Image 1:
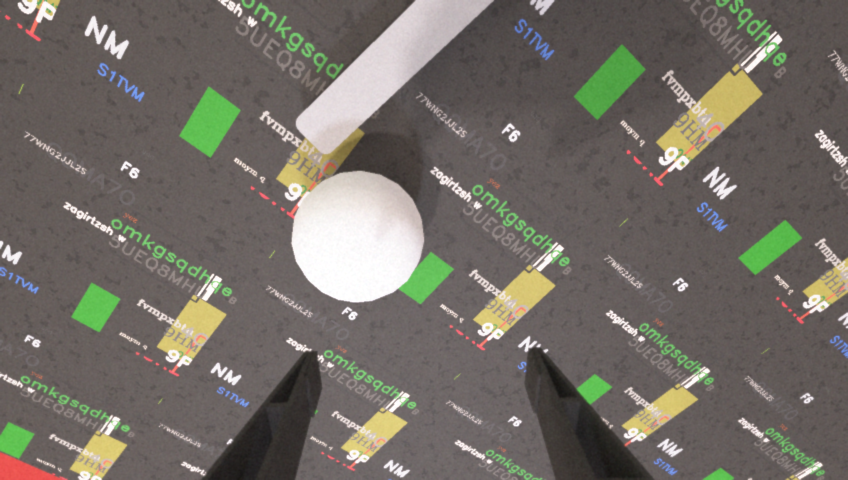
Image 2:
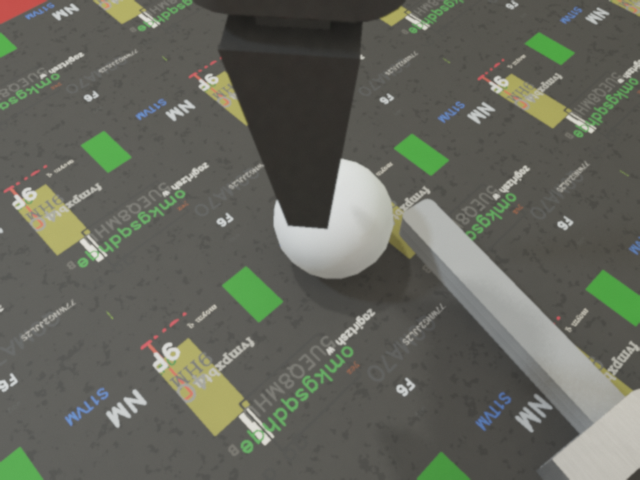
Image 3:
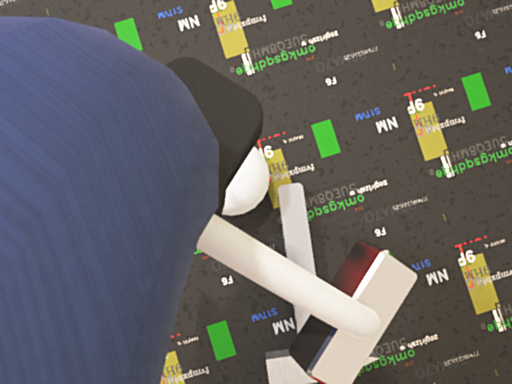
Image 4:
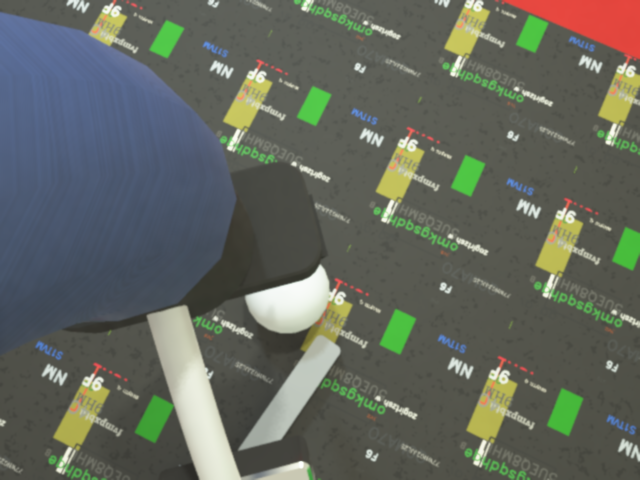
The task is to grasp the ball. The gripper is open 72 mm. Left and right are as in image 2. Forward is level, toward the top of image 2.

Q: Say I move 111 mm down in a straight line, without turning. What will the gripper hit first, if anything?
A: The ball
